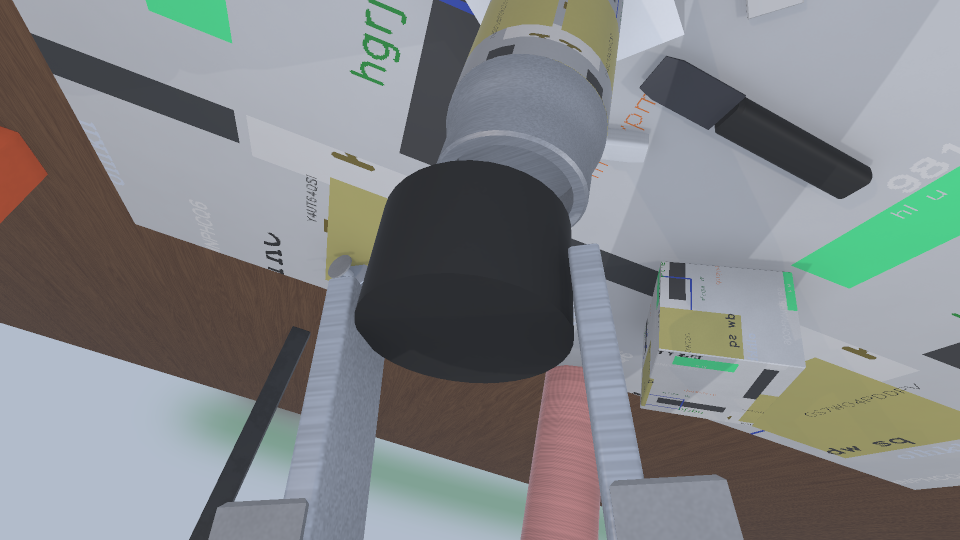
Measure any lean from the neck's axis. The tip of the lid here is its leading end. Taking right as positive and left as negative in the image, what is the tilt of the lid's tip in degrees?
-7°

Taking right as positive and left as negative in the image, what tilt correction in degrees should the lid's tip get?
7°

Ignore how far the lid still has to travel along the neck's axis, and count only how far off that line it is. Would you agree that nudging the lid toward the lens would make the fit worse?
No

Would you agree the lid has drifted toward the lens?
No

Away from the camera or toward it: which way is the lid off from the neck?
away

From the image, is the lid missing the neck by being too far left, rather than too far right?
Yes

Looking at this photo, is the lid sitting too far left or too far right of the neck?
It's sitting too far left.

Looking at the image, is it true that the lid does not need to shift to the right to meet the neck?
No

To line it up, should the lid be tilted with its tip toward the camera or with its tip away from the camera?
Tilt it 4° with its tip toward the camera.
